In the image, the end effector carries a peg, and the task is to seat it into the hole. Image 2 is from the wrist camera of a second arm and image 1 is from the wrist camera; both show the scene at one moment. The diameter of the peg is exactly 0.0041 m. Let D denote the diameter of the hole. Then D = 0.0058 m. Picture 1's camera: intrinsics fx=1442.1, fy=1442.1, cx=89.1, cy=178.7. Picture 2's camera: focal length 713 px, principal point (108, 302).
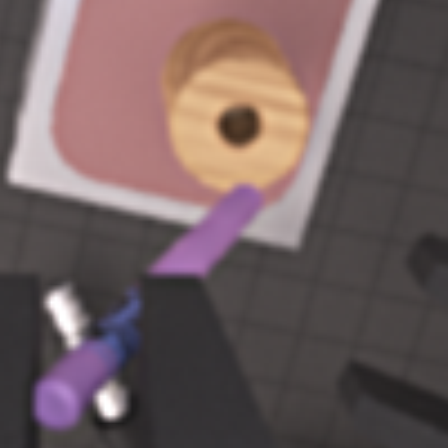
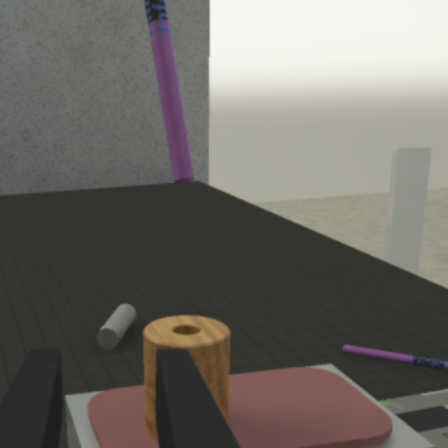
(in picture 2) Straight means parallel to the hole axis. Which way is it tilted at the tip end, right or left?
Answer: right

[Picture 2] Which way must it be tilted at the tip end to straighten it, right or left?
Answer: left

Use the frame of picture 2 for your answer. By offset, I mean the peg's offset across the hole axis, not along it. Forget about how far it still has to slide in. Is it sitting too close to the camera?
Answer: No

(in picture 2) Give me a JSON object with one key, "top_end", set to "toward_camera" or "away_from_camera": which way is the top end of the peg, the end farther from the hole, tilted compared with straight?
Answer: {"top_end": "away_from_camera"}

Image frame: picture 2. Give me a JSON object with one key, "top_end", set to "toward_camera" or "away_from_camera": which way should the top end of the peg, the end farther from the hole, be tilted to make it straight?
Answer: {"top_end": "toward_camera"}

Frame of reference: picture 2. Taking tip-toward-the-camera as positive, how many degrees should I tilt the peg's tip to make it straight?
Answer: -19 degrees
